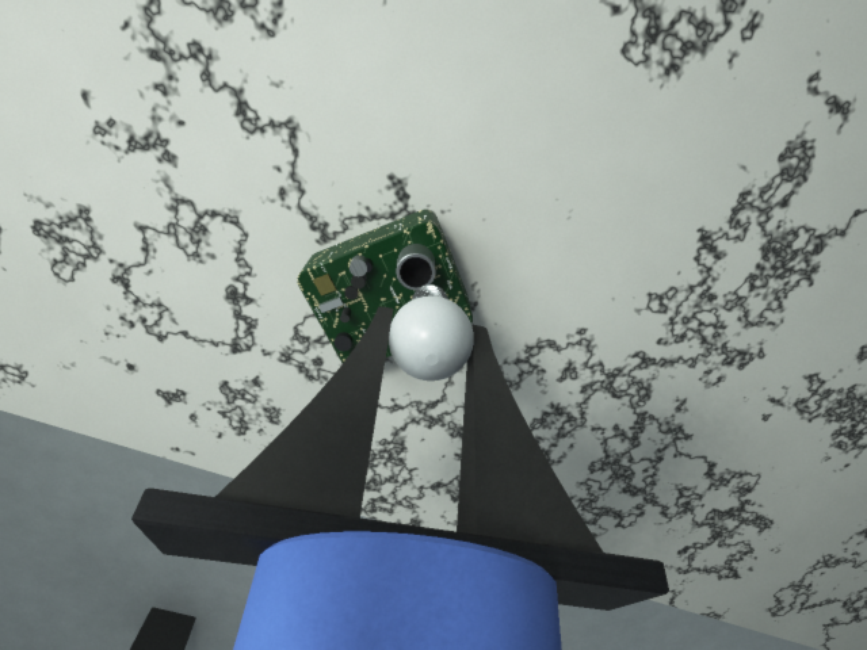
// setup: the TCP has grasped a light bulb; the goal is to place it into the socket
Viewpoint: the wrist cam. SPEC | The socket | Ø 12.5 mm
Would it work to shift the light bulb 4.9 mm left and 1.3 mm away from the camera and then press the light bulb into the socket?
Yes. It's already straight, so go ahead.
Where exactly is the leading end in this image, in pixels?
(429, 301)
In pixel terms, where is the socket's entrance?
(415, 272)
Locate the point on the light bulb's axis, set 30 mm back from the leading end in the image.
(431, 345)
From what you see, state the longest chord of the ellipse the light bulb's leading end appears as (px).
35 px
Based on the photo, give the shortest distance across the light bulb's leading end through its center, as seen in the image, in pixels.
32 px
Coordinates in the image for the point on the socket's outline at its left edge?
(399, 272)
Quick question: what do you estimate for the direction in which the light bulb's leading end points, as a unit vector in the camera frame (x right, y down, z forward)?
[-0.02, -0.44, 0.90]
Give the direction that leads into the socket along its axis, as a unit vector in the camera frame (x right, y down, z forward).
[-0.02, -0.44, 0.90]
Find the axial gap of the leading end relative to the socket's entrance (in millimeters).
31.1 mm
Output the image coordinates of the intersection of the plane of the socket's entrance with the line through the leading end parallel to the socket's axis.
(428, 269)
